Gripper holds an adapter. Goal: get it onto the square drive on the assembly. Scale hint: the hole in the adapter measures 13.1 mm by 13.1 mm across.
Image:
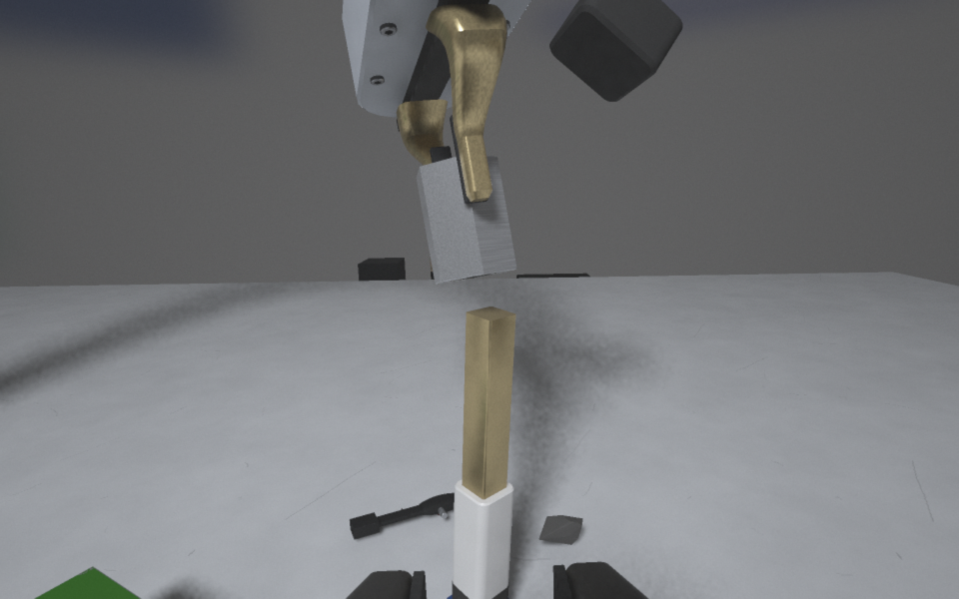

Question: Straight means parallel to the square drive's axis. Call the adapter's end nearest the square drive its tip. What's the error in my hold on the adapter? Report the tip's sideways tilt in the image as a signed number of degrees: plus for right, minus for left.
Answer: 12°
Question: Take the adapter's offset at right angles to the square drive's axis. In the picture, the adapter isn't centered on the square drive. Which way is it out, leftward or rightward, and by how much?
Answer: Leftward, 6 mm
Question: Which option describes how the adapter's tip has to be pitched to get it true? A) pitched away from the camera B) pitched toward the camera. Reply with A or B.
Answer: A
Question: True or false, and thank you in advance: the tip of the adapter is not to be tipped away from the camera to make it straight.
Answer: False
